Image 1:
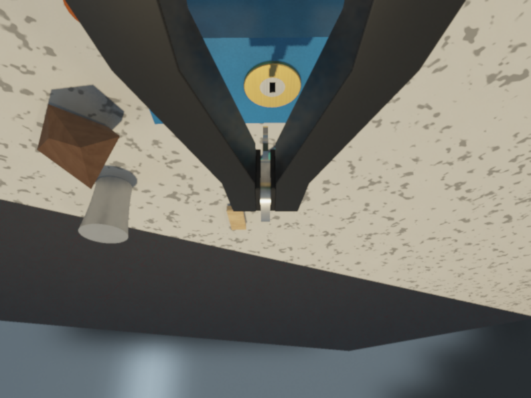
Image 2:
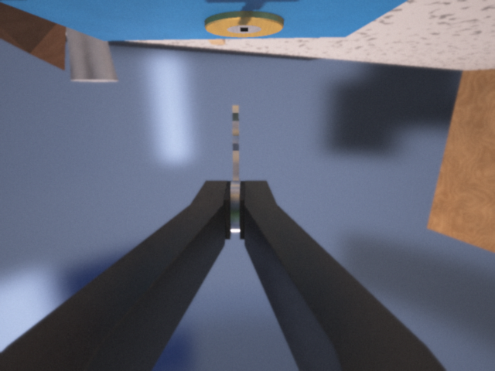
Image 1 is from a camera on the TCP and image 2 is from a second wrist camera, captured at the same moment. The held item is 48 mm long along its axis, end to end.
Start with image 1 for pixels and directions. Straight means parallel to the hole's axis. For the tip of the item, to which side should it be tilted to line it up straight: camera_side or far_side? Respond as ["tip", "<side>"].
["tip", "camera_side"]

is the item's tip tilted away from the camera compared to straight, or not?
yes

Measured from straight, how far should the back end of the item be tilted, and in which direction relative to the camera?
12°, away from the camera

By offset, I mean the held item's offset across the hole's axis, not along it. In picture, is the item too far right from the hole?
No

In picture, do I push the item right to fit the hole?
Yes

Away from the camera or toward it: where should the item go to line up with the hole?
Away from it

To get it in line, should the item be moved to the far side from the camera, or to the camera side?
To the far side from the camera, 1.1 mm.
